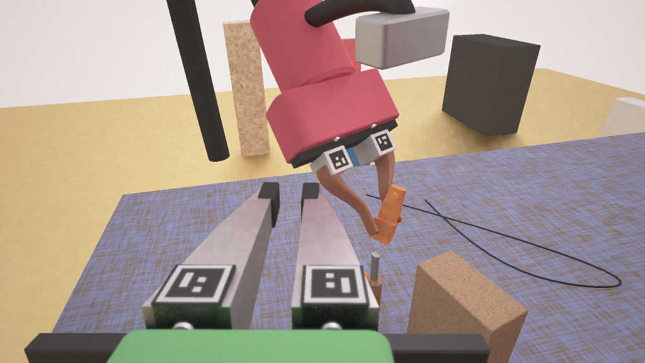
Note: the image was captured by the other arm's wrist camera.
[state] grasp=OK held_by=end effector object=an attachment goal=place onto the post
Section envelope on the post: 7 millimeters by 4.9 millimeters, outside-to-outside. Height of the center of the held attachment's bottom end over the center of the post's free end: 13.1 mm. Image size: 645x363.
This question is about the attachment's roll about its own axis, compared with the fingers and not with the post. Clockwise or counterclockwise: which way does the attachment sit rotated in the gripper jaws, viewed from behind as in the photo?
Counterclockwise
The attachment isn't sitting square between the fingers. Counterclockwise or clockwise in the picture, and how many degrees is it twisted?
Counterclockwise, 26.9°
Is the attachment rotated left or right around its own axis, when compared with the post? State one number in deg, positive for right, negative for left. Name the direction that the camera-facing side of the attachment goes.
30.4
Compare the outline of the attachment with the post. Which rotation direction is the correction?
Clockwise
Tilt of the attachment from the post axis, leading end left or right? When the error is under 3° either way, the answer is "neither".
Left
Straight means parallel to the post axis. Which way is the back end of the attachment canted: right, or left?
It's canted right.
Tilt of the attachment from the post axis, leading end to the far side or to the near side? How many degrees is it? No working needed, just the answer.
Near side, 17.4°
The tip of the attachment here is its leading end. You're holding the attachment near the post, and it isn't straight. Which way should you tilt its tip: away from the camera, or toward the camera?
away
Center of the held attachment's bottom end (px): (380,238)
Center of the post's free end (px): (375,253)
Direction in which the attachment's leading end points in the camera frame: [-0.29, 0.92, 0.25]
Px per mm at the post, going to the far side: 0.9
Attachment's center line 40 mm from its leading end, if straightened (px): (383,193)
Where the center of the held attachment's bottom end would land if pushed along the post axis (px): (378,251)
